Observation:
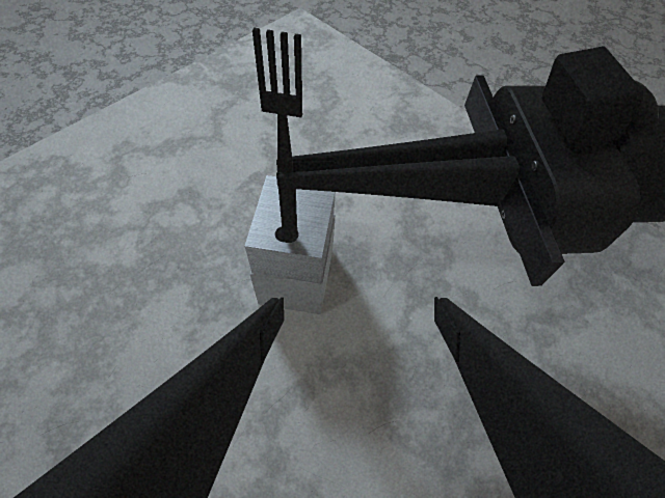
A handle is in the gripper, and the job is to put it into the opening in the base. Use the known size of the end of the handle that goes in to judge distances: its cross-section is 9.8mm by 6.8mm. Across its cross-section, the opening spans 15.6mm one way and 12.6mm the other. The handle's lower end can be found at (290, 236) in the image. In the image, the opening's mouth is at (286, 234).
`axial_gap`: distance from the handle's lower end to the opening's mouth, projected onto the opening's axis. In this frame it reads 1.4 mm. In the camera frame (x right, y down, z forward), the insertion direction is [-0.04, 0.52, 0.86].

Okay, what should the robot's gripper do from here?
Swing the handle's tail end 2 deg toward the viewer, pivoting on its lower end. Move the handle 2 mm to the left and 2 mm away from the viewer. Then slide it straight in.

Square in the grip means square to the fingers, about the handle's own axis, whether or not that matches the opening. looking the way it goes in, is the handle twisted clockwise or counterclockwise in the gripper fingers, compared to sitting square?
clockwise
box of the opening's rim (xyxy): [274, 225, 298, 242]
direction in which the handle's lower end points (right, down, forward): [-0.05, 0.55, 0.83]
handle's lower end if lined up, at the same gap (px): (286, 233)
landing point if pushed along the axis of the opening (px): (290, 237)
